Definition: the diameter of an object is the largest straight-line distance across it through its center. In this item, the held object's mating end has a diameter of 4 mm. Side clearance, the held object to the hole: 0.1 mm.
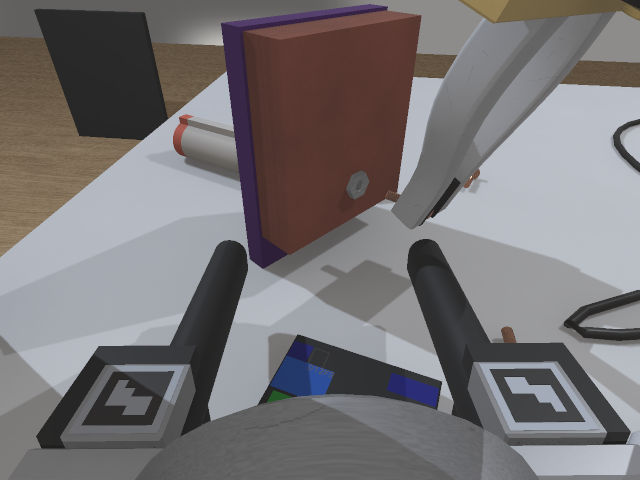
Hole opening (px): (360, 186)
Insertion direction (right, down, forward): [-0.71, -0.42, 0.56]
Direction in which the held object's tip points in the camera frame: [-0.82, -0.36, 0.45]
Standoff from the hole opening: 10 mm
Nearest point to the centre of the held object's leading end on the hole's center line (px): (379, 195)
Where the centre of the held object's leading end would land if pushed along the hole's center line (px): (368, 186)
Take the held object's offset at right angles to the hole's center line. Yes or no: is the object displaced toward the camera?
No
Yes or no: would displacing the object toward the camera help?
Yes
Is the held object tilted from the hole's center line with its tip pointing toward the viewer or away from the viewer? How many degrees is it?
Unclear from this view: probably between 22° toward and 8° away. A closer look or another angle would help.
